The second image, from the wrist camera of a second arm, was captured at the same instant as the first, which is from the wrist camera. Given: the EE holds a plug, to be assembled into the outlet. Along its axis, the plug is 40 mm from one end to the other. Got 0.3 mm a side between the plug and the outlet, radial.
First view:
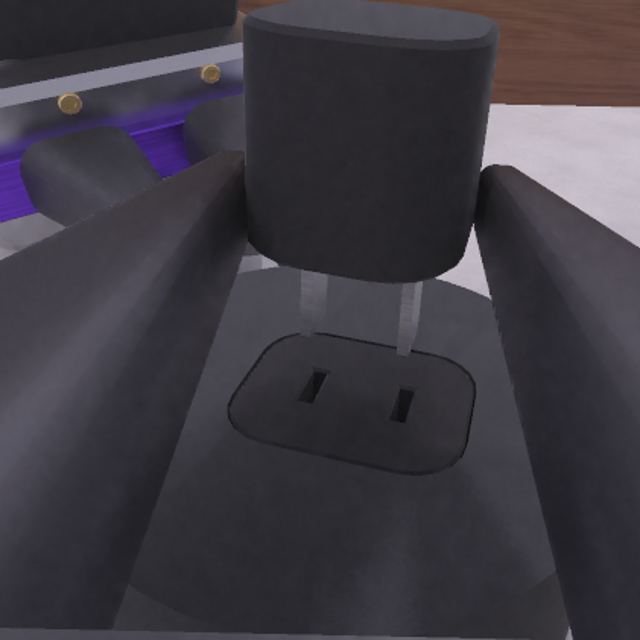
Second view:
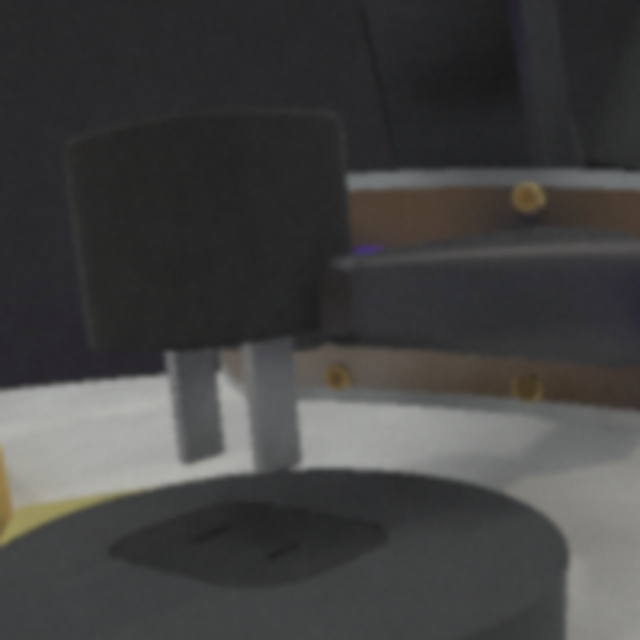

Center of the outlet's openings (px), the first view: [357, 393]
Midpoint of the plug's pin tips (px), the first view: [359, 335]
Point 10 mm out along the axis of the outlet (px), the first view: [361, 332]
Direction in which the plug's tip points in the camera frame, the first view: [-0.08, 0.90, 0.42]
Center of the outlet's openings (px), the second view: [246, 539]
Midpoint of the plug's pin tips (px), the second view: [239, 464]
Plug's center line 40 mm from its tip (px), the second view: [202, 124]
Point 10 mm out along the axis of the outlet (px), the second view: [238, 460]
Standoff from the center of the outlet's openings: 9.5 mm
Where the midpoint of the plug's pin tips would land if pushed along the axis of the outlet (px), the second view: [247, 540]
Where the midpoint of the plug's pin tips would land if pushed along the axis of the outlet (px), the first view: [355, 393]
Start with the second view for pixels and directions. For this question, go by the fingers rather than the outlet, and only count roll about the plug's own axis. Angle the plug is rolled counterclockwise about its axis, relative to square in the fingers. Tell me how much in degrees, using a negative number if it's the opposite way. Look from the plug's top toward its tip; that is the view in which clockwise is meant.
-14
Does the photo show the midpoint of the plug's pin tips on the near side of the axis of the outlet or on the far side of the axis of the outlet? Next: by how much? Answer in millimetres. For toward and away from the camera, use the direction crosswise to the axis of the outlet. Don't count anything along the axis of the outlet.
Near side, 0.2 mm
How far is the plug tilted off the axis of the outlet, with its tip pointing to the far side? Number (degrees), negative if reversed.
0
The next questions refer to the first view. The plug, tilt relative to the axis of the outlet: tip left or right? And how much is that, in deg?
0°
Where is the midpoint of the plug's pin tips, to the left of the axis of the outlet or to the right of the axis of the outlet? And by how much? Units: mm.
Left, 0.2 mm
